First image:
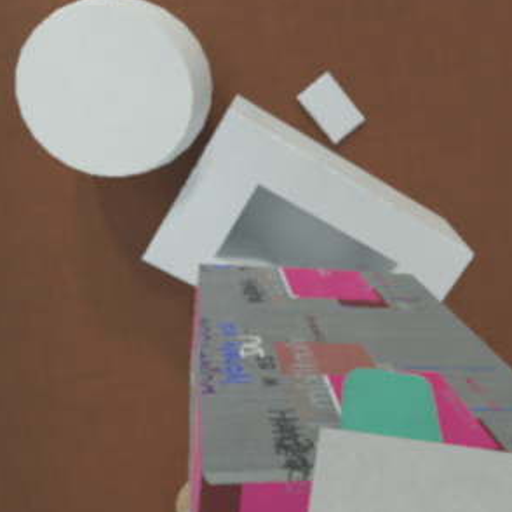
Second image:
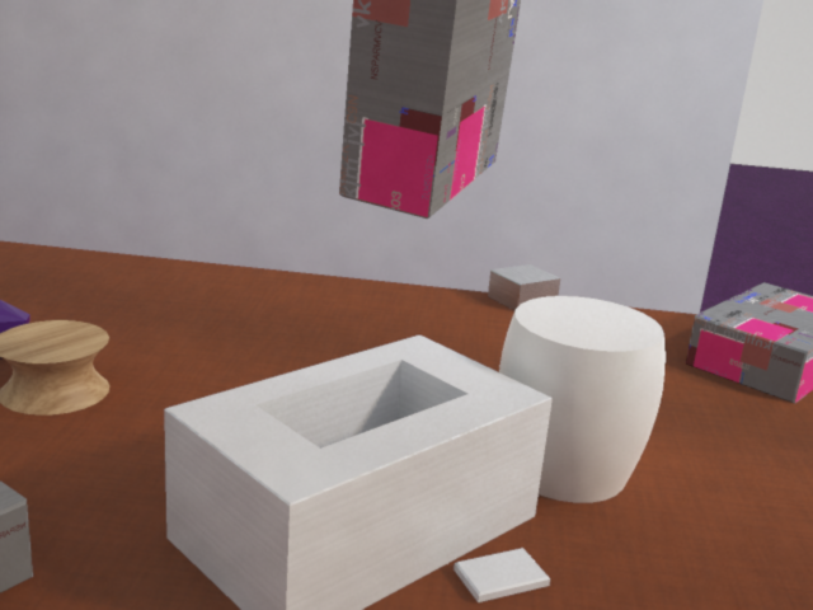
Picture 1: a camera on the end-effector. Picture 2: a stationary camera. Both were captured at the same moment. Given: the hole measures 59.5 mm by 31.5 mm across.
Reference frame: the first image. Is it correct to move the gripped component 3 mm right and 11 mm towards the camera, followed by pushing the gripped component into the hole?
No. That move goes the wrong way. Swing the gripped component's back end 7 deg left and 3 deg away from the camera, pivoting on its tip. Roll it 24 deg clockwise, as seen from its back end. Shift the gripped component 3 mm right and 11 mm away from the camera. Then slide it straight in.
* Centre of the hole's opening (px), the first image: [308, 260]
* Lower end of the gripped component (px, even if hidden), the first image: [303, 316]
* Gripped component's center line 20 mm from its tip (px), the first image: [318, 349]
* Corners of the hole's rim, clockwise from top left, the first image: [258, 183], [399, 263], [354, 331], [213, 257]
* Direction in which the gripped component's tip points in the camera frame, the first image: [-0.24, -0.22, 0.95]
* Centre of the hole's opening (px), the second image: [365, 399]
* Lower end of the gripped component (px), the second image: [422, 179]
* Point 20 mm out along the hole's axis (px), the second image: [369, 339]
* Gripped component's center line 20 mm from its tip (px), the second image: [430, 110]
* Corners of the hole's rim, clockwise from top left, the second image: [255, 404], [402, 359], [468, 393], [320, 448]
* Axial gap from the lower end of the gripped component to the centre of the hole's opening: 69 mm
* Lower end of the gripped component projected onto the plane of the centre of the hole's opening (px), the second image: [404, 400]
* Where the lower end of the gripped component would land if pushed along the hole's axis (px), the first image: [296, 231]
